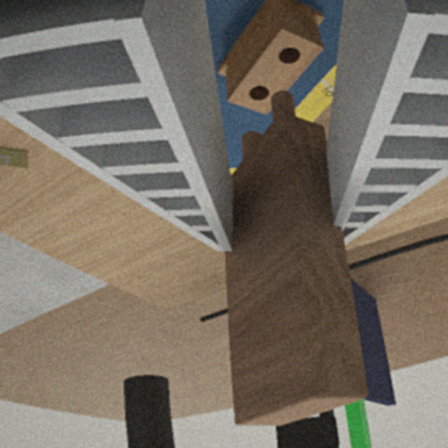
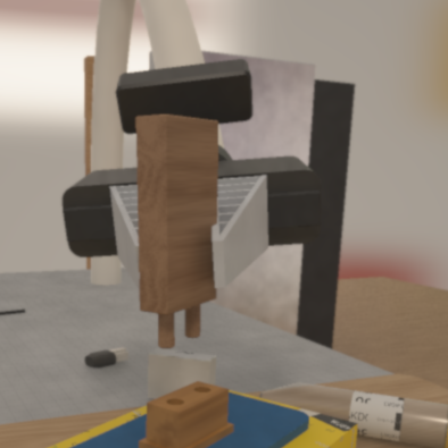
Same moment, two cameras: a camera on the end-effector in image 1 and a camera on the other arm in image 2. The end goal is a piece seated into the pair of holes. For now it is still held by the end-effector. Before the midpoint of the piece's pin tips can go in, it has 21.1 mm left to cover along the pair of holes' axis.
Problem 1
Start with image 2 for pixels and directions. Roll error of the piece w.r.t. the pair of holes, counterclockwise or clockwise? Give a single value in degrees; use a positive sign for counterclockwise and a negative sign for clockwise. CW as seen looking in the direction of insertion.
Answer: 3
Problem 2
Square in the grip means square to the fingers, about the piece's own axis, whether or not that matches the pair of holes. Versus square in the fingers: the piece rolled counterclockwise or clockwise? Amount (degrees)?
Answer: Clockwise, 30 degrees
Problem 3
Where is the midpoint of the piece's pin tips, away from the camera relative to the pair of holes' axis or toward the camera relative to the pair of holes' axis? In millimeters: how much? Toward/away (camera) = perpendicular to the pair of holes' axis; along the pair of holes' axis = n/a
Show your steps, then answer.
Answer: Image 2: tip at (179,341), pair of holes at (189,395)
Image 1: tip at (266,117), pair of holes at (273,75)
Let g be the gap along the axis, d the offset away from image 2's camera, and s the offset to the right in image 2
s ≈ -4.2 mm
In image 2 it looks 20.7 mm out along the axis: 0.94 g + 0.34 d = 20.7
In image 1 it looks 11.9 mm out along the axis: 0.66 g - 0.75 d + 0.04 s = 11.9
Solving: g = 21.1 mm, d = 2.5 mm
=> Away, 2.5 mm
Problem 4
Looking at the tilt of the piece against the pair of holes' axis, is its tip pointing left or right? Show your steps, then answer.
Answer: Tip at (179,341)
50 mm back along its center line: (179,211)
If it were straight, that would be at (183,211)
The difference has a component of 3.7 px left
At about 2.71 px/mm, that's 3.7 / 2.71 = 1.4 mm
Its rear end leans asin(1.4 / 50) = 2° that way, so its tip points right
=> Right
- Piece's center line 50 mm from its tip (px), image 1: (281,275)
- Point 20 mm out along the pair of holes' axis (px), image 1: (280,119)
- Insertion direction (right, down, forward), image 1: [-0.13, -0.89, 0.43]
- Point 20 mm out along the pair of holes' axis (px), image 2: (190,346)
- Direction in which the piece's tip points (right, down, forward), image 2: [0.00, 0.97, 0.24]
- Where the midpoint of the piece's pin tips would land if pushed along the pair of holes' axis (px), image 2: (178,392)
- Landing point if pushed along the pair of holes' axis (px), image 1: (259,70)
